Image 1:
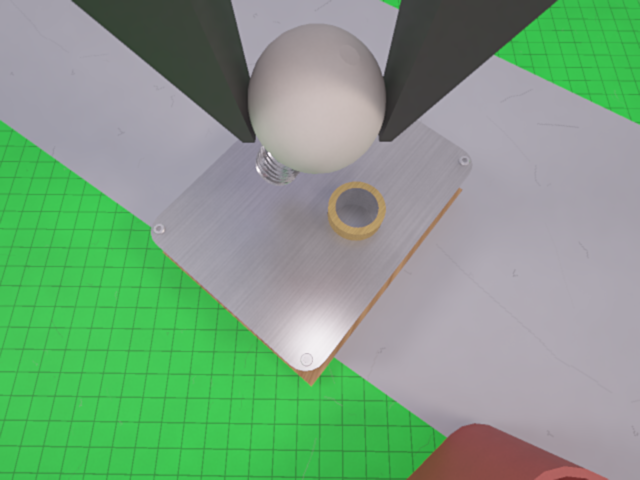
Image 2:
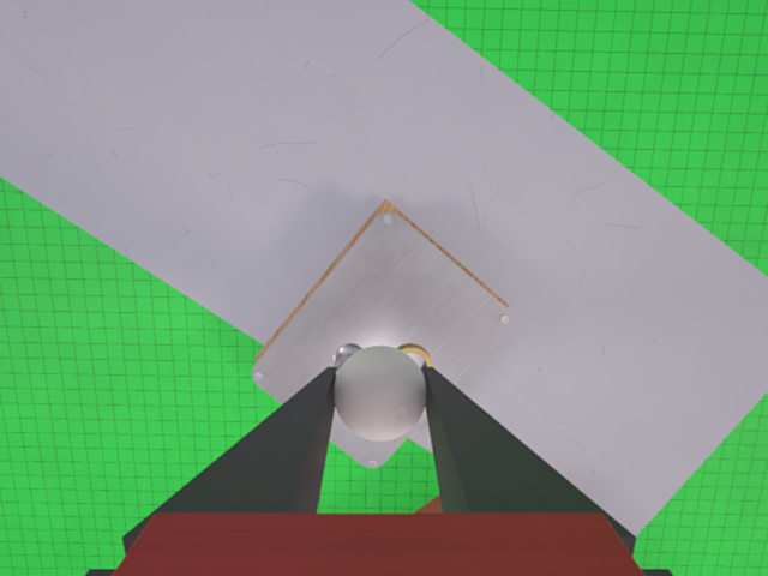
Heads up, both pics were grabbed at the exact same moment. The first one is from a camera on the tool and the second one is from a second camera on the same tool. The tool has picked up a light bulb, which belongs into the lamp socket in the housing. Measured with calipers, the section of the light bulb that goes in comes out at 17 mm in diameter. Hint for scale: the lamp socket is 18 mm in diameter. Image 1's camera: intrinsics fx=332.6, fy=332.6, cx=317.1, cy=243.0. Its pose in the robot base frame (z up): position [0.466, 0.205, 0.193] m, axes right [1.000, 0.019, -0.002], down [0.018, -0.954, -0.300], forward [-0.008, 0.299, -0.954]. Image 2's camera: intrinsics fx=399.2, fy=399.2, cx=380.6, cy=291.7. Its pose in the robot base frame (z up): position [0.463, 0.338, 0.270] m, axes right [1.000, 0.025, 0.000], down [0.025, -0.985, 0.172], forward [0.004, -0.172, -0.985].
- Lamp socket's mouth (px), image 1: [357, 207]
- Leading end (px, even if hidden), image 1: [276, 166]
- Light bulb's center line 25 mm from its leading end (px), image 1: [299, 131]
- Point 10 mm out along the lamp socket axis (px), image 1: [359, 196]
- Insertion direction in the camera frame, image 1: [0.00, 0.30, 0.95]
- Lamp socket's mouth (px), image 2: [410, 369]
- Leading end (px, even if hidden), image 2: [348, 358]
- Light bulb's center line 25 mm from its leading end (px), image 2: [367, 378]
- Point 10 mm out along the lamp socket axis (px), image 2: [412, 376]
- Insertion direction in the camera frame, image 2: [0.00, -0.17, 0.99]
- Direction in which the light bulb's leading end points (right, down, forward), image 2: [-0.40, -0.20, 0.89]
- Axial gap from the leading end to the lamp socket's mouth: 14 mm
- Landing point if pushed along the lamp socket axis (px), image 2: [350, 349]
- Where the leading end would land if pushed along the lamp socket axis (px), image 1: [280, 184]
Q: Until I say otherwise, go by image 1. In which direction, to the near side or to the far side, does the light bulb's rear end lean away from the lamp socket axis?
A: Near side
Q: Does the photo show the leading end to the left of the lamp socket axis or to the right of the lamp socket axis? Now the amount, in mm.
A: 32 mm left
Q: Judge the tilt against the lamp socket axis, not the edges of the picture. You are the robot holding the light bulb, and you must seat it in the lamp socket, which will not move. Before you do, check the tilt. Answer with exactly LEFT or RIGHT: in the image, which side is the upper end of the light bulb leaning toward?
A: RIGHT
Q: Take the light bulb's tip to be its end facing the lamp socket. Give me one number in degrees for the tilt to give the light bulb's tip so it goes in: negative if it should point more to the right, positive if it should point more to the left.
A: -23.7°
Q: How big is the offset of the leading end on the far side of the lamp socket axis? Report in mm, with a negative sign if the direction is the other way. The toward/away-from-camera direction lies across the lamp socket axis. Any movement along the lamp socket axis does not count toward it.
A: 11
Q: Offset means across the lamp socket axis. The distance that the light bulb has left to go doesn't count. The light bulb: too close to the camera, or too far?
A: Too far
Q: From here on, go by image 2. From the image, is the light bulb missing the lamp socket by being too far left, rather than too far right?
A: Yes
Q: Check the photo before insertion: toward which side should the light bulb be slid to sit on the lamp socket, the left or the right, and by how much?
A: The right, 32 mm
